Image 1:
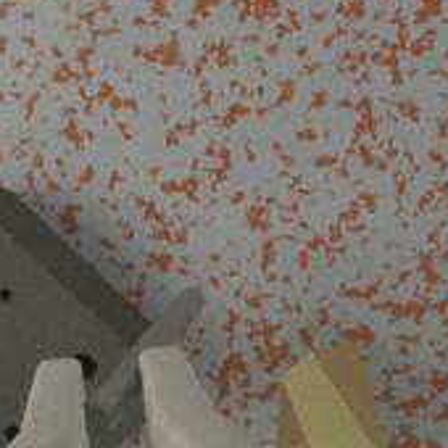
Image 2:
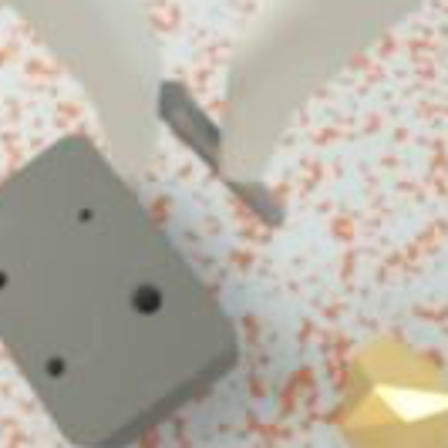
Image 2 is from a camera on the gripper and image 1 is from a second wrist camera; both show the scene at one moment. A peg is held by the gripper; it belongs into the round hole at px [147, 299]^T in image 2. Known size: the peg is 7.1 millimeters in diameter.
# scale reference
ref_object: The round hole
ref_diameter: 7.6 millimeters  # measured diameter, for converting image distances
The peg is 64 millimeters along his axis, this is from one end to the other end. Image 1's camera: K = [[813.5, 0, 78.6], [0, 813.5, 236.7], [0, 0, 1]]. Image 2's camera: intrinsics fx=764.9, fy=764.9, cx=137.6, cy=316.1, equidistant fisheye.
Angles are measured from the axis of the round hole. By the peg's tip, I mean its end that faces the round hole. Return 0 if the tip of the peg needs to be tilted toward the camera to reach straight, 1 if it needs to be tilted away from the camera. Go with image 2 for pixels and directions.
1
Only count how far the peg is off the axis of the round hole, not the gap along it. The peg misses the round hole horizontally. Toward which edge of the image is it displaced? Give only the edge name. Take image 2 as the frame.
right
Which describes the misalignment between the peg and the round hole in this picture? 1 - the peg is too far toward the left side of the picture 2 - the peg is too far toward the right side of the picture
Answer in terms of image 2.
2
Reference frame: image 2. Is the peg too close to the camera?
No.
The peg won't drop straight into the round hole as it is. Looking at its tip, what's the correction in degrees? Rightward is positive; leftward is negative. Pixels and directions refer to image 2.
-15.1°
